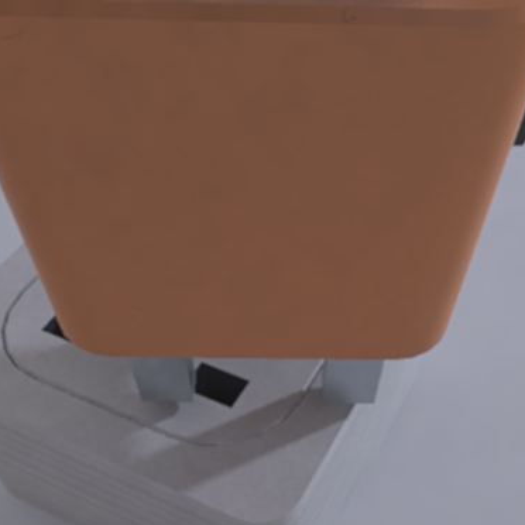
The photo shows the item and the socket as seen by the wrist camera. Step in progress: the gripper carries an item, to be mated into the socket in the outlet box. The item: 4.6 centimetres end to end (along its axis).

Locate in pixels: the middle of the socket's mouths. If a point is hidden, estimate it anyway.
(181, 307)
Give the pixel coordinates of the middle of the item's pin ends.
(259, 331)
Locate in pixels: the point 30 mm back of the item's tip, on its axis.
(253, 105)
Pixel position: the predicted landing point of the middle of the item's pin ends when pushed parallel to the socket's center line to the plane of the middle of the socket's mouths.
(260, 338)
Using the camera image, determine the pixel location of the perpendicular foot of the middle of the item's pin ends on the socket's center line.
(179, 300)
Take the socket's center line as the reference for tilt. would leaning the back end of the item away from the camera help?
yes
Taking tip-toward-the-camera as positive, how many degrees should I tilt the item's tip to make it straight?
4 degrees
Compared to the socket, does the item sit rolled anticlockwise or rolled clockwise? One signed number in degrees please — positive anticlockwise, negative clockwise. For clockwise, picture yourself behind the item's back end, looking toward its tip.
27
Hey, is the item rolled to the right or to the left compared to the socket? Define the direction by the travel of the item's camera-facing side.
right
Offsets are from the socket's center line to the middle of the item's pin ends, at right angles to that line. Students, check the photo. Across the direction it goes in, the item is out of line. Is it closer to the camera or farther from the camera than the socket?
Closer
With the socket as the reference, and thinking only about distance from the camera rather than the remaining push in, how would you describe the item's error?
Closer to the camera than the target
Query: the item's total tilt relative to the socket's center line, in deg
4 deg
